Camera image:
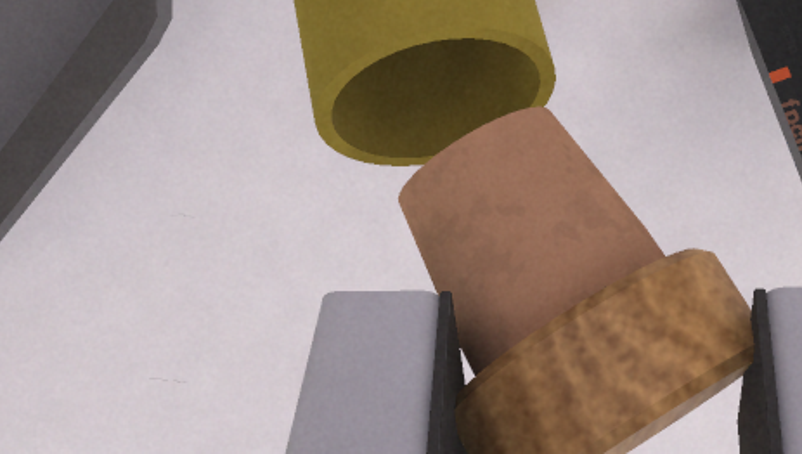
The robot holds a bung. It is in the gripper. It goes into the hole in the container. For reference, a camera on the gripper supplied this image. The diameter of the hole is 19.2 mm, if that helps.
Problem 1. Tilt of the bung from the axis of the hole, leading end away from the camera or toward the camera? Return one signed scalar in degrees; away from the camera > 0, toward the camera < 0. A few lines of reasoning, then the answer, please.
If it were straight, the bung would be seen about 61° from end-on
It's seen about 75° from end-on
Its back end leans 75 - 61 = 14° away from the camera, so its leading end points toward the camera
Final answer: -14
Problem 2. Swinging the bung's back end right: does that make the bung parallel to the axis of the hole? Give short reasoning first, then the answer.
Leading end at [475, 157]
20 mm back along its center line: [593, 352]
If it were straight, that would be at [526, 366]
The difference has a component of 69.8 px right
At about 12.06 px/mm, that's 69.8 / 12.06 = 5.8 mm
Its back end leans asin(5.8 / 20) = 17° that way, so its leading end points left
Final answer: no
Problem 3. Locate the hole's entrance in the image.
[437, 101]
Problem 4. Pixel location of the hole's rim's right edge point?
[539, 76]
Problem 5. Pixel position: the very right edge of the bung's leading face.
[551, 114]
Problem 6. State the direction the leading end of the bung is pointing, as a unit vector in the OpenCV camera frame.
[-0.52, -0.80, 0.29]
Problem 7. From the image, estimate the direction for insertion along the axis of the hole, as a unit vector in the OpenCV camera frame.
[-0.25, -0.80, 0.54]
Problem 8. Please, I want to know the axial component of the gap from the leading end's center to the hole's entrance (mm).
6.3
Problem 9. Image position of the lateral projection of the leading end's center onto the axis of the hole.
[451, 159]
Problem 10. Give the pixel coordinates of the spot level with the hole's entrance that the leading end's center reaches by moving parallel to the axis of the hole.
[461, 99]
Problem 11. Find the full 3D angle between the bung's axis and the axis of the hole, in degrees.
21
